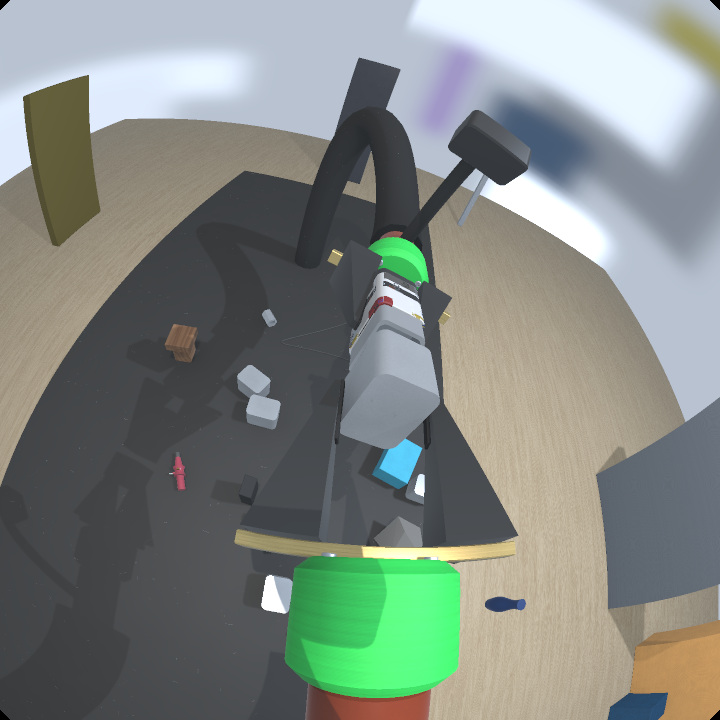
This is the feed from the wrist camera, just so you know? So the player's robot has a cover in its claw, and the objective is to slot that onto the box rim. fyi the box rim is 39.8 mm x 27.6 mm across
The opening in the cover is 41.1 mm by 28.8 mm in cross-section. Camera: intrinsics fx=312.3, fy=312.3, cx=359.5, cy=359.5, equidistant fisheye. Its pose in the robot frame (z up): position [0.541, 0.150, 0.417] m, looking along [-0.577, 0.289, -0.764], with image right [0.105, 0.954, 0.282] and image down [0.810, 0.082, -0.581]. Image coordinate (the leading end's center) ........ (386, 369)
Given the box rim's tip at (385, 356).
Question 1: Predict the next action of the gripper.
It's lined up and straight, so slide it straight on.
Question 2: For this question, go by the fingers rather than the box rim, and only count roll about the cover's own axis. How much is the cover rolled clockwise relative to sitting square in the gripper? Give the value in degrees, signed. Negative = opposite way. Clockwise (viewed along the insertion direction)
25
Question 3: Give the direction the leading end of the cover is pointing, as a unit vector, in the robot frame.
[-0.95, 0.23, -0.22]
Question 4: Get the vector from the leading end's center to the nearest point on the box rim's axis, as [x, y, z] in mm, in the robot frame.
[-0.1, -0.1, 0.3]
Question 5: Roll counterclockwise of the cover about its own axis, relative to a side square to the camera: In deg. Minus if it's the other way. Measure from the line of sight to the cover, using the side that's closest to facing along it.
-31
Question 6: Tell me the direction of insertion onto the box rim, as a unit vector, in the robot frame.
[-0.95, 0.23, -0.22]
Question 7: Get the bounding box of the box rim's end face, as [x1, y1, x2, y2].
[346, 317, 428, 389]
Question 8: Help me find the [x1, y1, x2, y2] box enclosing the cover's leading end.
[340, 325, 436, 405]
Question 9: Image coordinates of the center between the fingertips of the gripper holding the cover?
(383, 385)
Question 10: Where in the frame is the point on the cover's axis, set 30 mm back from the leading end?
(386, 414)
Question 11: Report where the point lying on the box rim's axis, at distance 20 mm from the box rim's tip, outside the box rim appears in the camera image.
(386, 381)
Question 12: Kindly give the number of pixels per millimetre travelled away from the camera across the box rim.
1.5
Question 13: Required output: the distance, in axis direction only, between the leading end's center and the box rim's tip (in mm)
10.6 mm
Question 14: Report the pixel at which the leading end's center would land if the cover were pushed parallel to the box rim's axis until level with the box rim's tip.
(386, 356)
